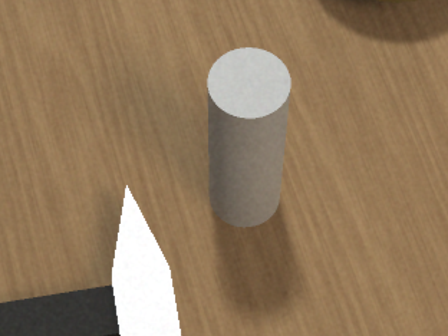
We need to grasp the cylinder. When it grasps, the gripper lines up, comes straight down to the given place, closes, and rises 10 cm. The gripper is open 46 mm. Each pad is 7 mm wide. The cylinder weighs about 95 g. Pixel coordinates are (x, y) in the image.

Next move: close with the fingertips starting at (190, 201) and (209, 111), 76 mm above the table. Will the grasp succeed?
No
